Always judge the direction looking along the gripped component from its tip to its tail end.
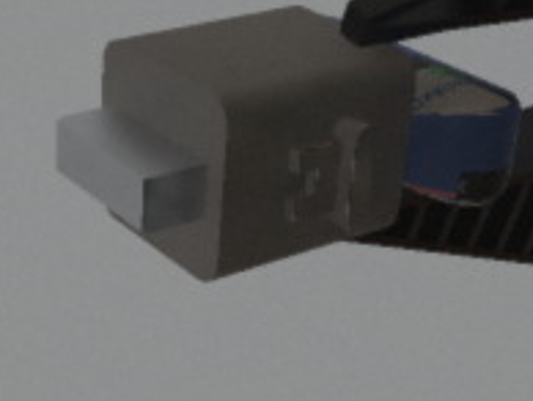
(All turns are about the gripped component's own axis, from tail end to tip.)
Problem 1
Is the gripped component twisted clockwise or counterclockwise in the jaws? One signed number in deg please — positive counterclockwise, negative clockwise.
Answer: 13
